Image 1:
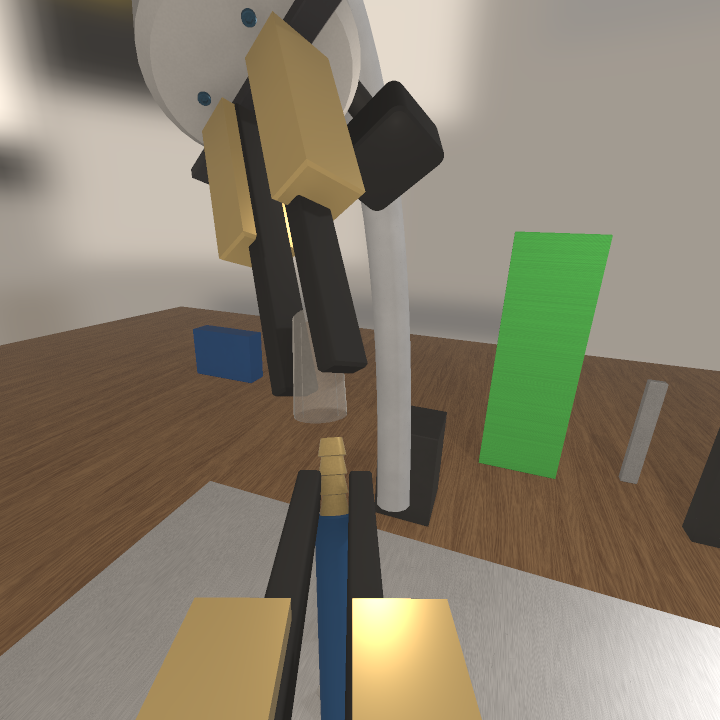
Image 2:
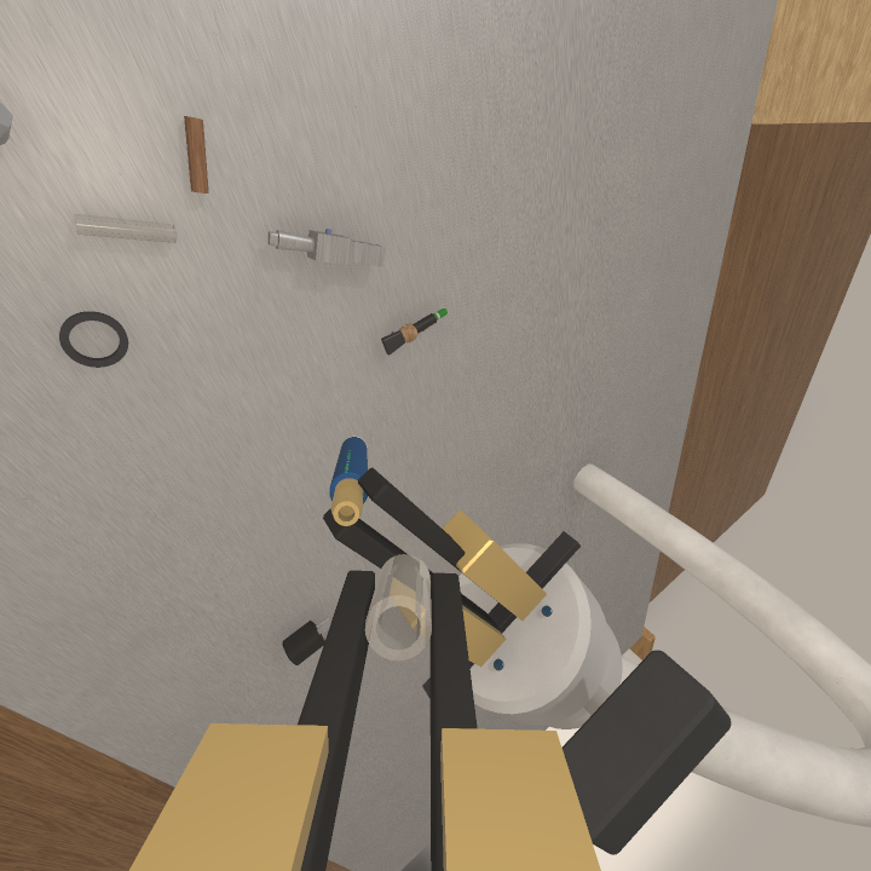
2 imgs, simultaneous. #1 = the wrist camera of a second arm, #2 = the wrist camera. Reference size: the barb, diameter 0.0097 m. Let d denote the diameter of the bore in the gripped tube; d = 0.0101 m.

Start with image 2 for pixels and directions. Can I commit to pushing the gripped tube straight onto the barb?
No. Tilt the gripped tube's back end 7° right and 7° away from the camera, pivoting on its leading end. Move the gripped tube 16 mm left and 20 mm towards the camera. Then slide it straight on.
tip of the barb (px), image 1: (331, 438)
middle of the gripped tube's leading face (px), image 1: (320, 416)
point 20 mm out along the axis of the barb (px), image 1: (328, 381)
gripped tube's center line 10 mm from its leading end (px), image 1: (319, 383)
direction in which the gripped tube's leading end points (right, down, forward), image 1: [0.09, 0.91, -0.42]
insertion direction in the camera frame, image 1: [0.07, 0.96, -0.26]
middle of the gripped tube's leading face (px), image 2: (404, 579)
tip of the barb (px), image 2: (346, 513)
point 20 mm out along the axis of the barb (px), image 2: (343, 538)
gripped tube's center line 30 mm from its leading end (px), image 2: (398, 624)
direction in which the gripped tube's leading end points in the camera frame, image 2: [-0.02, -0.04, 1.00]
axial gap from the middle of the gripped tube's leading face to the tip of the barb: 5 mm
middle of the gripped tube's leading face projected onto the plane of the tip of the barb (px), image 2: (403, 572)
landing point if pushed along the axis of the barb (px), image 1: (321, 432)

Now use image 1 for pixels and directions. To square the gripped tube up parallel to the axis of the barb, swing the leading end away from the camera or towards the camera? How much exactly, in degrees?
away, 10°

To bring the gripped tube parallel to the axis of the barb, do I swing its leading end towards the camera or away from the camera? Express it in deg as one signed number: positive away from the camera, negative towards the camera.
10

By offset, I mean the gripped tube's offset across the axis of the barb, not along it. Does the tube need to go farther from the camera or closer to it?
Farther from the camera, by 25 mm.
